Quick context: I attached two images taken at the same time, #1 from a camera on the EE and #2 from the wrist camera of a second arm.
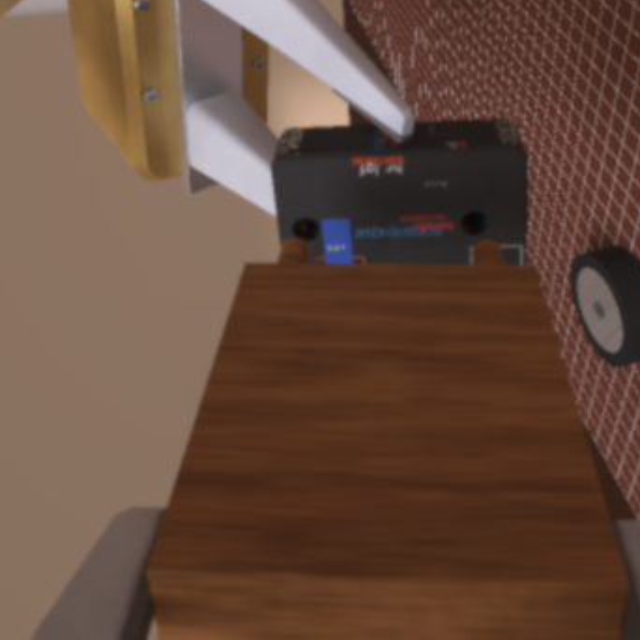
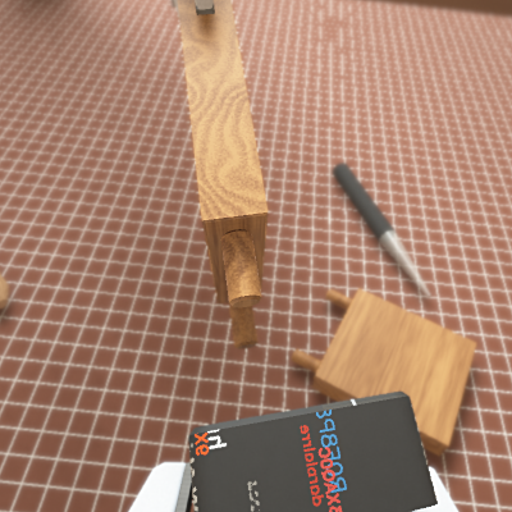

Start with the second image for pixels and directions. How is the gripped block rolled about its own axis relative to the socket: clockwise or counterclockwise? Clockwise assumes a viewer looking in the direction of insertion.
Clockwise
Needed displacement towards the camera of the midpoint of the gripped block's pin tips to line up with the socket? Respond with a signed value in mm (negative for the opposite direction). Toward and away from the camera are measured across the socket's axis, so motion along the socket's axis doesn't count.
-0.2
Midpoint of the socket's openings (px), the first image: (390, 226)
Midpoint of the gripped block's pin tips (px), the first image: (390, 249)
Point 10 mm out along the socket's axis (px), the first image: (389, 250)
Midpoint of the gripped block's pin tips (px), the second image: (246, 328)
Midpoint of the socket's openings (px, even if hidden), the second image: (291, 419)
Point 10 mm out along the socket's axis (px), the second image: (283, 369)
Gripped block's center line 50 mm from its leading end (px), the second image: (220, 139)
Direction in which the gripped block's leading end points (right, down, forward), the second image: [0.17, 0.88, -0.45]
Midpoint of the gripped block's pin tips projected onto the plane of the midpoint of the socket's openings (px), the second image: (259, 425)
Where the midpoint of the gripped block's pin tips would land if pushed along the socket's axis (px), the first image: (390, 202)
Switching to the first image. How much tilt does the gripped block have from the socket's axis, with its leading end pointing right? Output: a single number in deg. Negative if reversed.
0.0
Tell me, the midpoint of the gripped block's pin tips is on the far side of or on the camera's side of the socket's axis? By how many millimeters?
Camera's side, 6.6 mm
